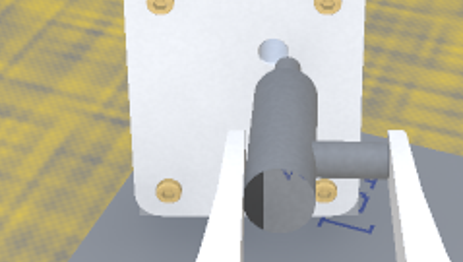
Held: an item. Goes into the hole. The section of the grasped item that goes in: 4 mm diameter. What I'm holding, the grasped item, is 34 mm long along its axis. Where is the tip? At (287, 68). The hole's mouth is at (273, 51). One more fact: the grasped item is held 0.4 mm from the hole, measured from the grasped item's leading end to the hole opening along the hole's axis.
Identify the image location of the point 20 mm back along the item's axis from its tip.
(282, 140)

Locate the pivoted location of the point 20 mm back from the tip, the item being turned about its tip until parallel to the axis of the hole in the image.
(288, 156)

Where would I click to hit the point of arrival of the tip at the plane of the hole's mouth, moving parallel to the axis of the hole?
(287, 66)

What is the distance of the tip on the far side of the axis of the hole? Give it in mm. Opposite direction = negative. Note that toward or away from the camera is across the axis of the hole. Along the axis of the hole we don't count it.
3

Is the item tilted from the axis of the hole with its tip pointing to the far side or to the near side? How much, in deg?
7° to the far side

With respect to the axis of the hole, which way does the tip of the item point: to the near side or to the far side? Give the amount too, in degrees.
7° to the far side

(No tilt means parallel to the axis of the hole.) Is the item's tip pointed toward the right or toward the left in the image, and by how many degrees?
Toward the right, 2°

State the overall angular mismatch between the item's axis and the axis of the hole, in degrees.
8
